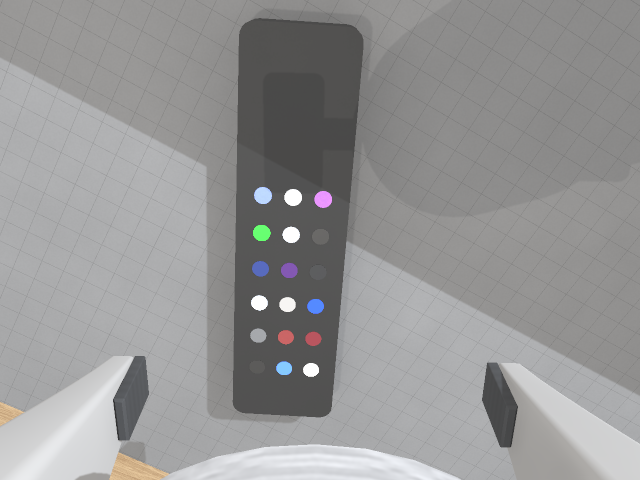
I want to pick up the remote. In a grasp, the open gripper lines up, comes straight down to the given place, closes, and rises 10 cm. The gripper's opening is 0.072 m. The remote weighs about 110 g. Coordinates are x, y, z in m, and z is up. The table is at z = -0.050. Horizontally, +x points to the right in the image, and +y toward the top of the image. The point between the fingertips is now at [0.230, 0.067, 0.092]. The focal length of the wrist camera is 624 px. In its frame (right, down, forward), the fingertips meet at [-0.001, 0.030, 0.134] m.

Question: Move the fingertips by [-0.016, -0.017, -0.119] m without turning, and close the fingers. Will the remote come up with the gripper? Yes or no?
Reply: No

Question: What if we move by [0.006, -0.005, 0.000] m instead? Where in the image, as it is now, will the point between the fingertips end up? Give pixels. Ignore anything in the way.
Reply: [343, 395]

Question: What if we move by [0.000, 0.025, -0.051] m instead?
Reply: [317, 194]
